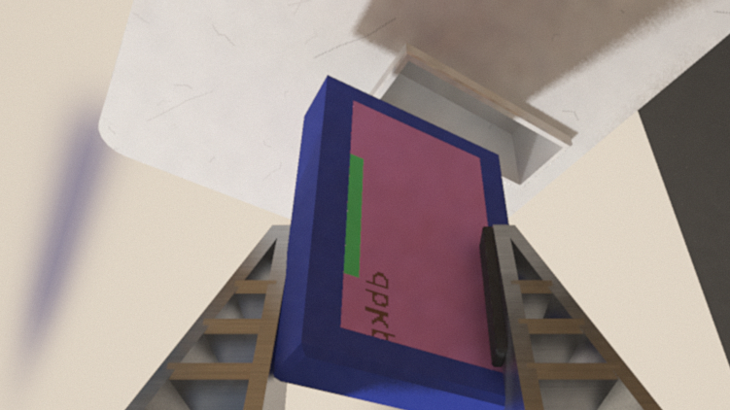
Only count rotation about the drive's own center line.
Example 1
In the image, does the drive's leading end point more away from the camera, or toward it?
Away

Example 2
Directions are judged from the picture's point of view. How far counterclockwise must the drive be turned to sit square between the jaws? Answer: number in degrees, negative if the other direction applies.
30
